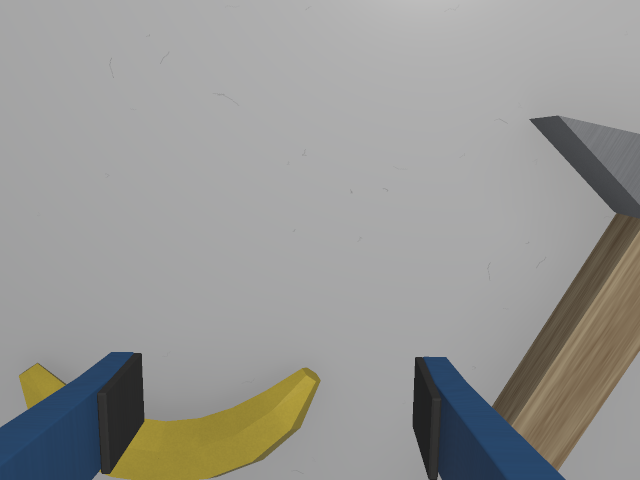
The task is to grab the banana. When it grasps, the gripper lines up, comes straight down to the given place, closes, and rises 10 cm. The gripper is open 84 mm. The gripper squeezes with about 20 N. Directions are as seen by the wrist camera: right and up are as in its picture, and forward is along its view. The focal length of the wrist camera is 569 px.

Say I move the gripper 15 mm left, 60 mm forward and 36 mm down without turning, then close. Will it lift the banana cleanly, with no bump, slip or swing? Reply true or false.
false

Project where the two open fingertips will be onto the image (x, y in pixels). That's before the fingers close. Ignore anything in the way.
(152, 435) and (353, 438)
